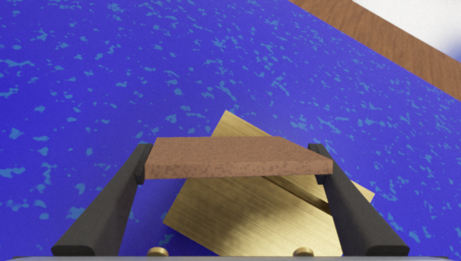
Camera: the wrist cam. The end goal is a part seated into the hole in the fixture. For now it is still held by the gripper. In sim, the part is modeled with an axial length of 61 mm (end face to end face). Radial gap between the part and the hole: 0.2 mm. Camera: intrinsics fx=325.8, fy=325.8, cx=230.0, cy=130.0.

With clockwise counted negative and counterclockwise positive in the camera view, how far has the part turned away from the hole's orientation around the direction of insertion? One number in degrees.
+29°
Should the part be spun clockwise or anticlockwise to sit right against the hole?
clockwise
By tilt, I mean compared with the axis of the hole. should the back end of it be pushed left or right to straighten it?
left
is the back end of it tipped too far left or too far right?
right
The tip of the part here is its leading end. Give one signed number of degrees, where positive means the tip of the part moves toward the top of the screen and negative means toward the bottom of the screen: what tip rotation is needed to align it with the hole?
-9
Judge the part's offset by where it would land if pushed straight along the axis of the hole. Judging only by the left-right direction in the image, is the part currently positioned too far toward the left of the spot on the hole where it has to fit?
Yes
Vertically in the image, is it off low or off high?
High
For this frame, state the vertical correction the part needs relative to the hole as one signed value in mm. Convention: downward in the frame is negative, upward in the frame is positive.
-22.9 mm
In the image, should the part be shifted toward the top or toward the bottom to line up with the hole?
Toward the bottom
